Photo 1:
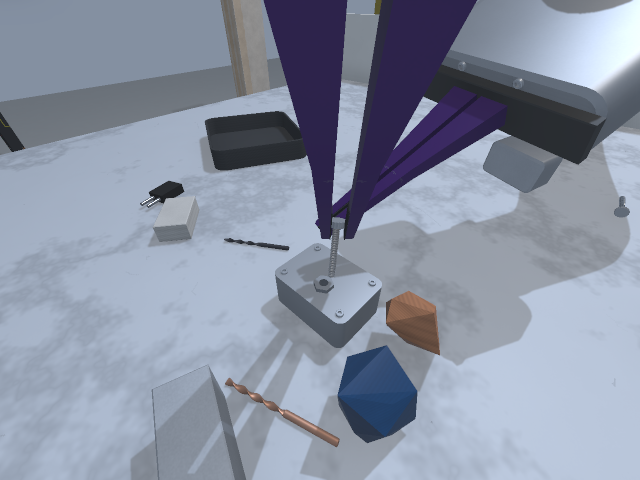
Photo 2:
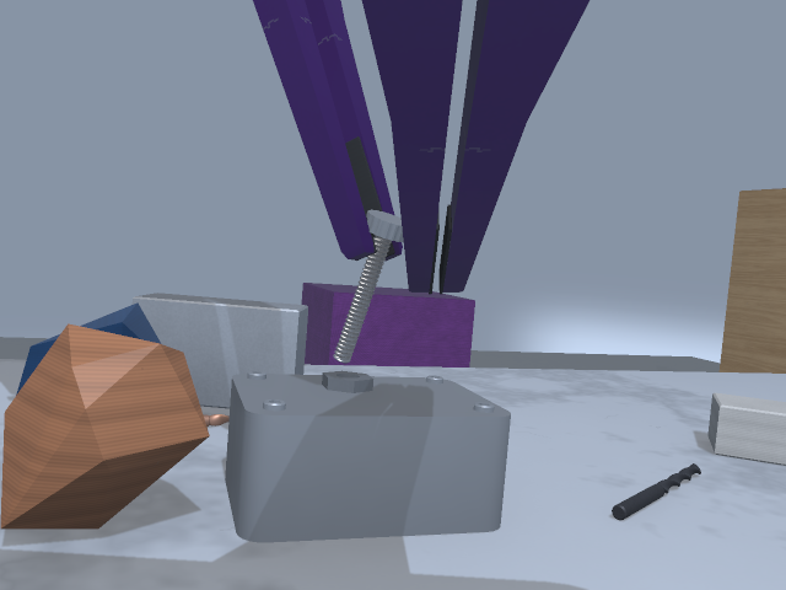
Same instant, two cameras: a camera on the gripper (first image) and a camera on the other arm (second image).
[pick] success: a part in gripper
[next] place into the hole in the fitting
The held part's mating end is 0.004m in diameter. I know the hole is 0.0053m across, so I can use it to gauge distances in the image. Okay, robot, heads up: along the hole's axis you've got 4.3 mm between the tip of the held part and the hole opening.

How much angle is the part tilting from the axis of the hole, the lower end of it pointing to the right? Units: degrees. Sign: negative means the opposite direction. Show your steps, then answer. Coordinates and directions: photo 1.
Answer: Lower end at (331, 276)
30 mm back along its center line: (336, 225)
If it were straight, that would be at (333, 234)
The difference has a component of 3.8 px to the right
At about 2.0 px/mm, that's 3.8 / 2.0 = 1.9 mm
Its upper end leans asin(1.9 / 30) = 4° that way, so its lower end points to the left
So: -4
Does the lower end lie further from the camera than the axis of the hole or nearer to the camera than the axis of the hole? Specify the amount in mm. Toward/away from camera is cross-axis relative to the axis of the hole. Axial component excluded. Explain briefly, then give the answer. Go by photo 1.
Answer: Photo 1: lower end at (331, 276), hole at (323, 282)
Photo 2: lower end at (341, 359), hole at (347, 375)
Let g be the gap along the axis, d the offset away from photo 1's camera, and s the offset to the right in photo 1
s ≈ 4.2 mm
In photo 1 it looks 3.4 mm out along the axis: 0.66 g + 0.75 d - 0.01 s = 3.4
In photo 2 it looks 3.5 mm out along the axis: 0.98 g - 0.1 d - 0.15 s = 3.5
Solving: g = 4.3 mm, d = 0.8 mm
So: further, 0.8 mm
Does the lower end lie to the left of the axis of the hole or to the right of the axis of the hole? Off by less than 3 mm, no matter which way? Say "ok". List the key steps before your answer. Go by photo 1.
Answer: Lower end at (331, 276), hole at (323, 282)
Gap along the axis ≈ 4.3 mm
Pushed straight in, it lands at (331, 281)
Its miss has a component of 7.5 px to the right
Scale that way ≈ 1.78 px/mm
Offset = 7.5 / 1.78 = 4.2 mm
So: right
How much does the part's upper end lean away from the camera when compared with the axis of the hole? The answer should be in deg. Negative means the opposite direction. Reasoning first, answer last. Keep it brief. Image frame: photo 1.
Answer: Lower end at (331, 276)
30 mm back along its center line: (336, 225)
If it were straight, that would be at (333, 234)
The difference has a component of 12.0 px further from the camera
At about 1.23 px/mm, that's 12.0 / 1.23 = 9.8 mm
Its upper end leans asin(9.8 / 30) = 19° that way, so its lower end points nearer to the camera
So: 19
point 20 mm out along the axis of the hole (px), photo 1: (324, 256)
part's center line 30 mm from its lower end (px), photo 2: (385, 230)
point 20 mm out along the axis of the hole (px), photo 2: (354, 286)
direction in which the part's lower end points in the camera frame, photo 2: [-0.32, 0.90, 0.28]
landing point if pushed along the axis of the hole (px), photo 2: (340, 378)
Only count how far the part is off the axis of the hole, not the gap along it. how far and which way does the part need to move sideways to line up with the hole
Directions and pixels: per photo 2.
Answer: 1.7 mm right
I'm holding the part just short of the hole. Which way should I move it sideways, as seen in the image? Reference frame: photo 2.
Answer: Right.
